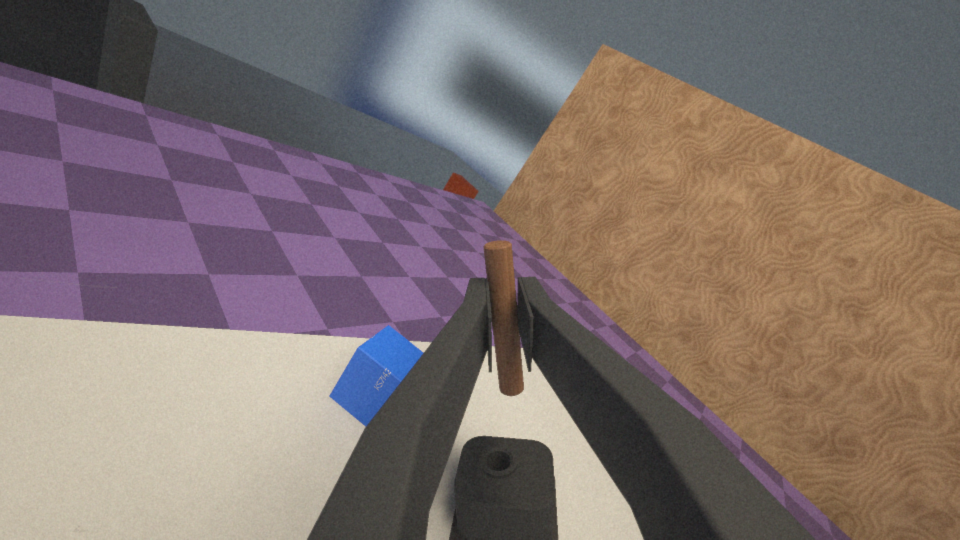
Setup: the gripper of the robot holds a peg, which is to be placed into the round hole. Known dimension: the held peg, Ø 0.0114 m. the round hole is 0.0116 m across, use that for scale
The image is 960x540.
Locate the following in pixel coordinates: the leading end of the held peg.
x=511, y=389

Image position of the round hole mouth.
x=498, y=458

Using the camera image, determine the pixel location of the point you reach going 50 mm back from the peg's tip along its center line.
x=501, y=288

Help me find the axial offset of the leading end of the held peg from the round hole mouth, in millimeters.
37 mm

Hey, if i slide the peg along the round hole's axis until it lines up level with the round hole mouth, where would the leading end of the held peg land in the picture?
x=511, y=450

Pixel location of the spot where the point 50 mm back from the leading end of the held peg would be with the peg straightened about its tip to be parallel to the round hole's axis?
x=511, y=288

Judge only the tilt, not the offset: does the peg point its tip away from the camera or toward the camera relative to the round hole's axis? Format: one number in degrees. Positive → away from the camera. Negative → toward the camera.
-1

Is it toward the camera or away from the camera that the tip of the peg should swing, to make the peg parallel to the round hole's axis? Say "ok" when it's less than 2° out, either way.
ok

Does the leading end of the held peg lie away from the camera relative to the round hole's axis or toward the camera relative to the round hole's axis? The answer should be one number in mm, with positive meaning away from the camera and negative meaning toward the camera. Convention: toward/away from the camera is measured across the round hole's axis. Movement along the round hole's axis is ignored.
5

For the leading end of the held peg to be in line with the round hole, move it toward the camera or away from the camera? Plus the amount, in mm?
toward, 5 mm

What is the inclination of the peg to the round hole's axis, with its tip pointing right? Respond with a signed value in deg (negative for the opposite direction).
5

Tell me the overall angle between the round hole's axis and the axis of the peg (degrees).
5°
